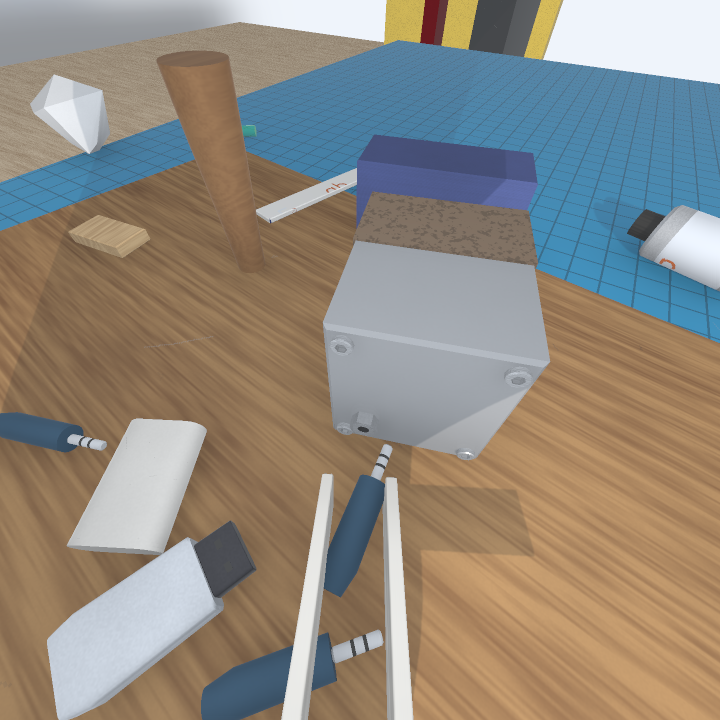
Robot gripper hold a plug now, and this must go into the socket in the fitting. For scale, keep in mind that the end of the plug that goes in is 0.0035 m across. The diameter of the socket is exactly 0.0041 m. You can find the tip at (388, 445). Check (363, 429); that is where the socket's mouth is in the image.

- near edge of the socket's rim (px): (363, 426)
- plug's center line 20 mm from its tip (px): (366, 500)
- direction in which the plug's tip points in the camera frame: [0.40, -0.72, 0.56]
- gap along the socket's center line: 2.2 mm
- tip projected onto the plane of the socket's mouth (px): (389, 440)
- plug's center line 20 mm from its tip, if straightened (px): (378, 504)
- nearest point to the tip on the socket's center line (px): (362, 435)
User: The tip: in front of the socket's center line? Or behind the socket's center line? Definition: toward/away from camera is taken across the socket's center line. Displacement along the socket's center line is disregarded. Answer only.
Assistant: behind
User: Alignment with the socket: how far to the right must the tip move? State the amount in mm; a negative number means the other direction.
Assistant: -9.8
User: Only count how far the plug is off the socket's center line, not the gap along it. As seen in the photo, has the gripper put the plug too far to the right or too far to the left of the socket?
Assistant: It has put it too far to the right.
